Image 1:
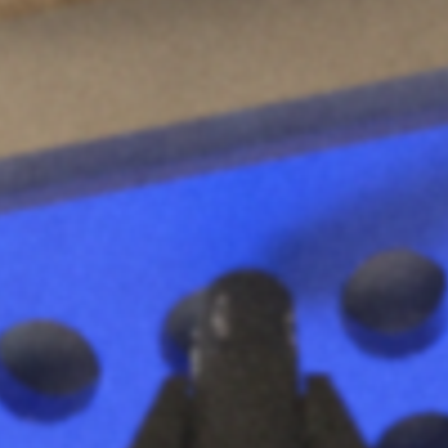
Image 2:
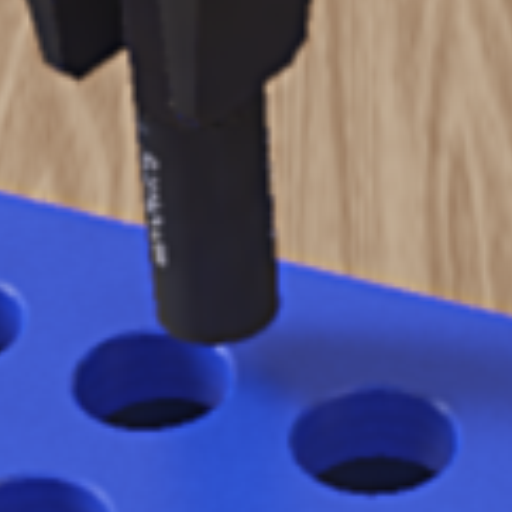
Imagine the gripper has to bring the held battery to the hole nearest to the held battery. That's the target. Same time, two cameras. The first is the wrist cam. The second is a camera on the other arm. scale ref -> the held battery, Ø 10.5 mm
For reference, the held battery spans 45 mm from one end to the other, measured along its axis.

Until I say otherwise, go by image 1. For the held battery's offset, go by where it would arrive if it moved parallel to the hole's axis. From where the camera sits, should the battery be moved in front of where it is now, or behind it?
behind

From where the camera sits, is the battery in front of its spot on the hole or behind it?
in front

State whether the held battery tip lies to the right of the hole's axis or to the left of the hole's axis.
right

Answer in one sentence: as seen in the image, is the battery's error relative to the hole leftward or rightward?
Its error is rightward.

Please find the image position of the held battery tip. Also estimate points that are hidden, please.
(246, 311)

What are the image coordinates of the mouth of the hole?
(220, 340)

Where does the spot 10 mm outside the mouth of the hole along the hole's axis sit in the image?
(218, 378)

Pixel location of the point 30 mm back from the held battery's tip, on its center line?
(247, 438)

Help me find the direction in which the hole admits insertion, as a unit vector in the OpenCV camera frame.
[0.01, -0.20, 0.98]

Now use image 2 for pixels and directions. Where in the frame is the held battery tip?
(218, 311)

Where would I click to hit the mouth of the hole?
(153, 377)

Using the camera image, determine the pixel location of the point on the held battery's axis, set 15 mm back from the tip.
(205, 159)

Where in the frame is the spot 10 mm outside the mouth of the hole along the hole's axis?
(142, 281)

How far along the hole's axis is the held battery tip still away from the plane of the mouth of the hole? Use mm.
4.7 mm

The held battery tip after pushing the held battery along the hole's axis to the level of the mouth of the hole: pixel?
(221, 355)

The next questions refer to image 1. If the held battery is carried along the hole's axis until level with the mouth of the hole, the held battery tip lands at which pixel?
(246, 294)
